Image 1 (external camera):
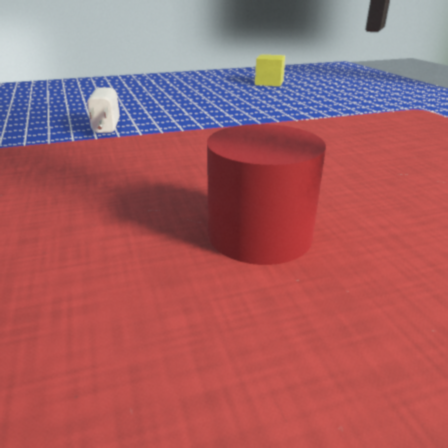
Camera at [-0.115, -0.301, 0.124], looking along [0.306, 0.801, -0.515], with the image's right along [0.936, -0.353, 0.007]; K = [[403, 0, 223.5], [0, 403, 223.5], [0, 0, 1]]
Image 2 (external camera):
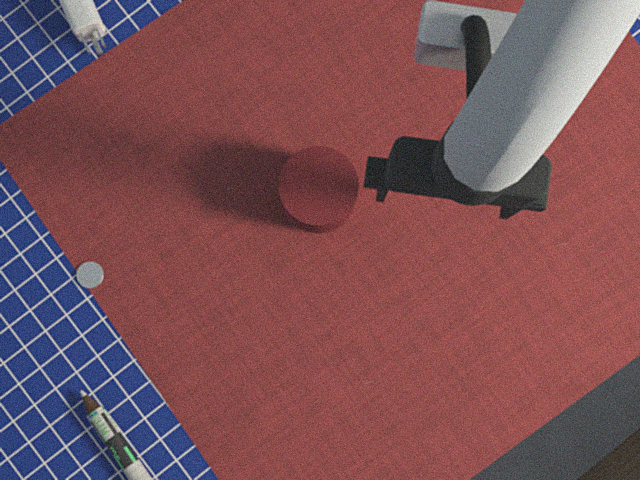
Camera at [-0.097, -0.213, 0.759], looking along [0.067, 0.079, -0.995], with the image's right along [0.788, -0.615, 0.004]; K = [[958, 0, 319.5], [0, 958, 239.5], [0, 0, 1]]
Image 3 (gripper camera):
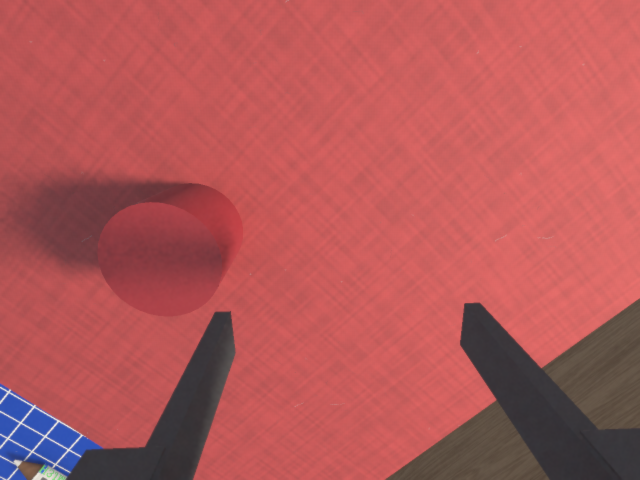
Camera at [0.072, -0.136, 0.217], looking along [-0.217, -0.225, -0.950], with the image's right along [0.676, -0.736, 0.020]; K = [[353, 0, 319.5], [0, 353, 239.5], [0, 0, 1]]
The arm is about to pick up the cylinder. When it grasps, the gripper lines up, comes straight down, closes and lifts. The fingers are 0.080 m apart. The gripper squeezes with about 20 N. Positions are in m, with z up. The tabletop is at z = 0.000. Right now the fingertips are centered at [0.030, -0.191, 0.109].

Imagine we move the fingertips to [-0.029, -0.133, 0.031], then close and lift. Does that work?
Yes

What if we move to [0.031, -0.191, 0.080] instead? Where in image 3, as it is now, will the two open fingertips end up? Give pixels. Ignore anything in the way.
[248, 292] and [435, 286]

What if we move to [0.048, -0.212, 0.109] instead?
[311, 333] and [536, 325]

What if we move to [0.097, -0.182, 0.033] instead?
[333, 153] and [490, 148]

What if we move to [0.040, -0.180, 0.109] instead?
[227, 293] and [463, 285]
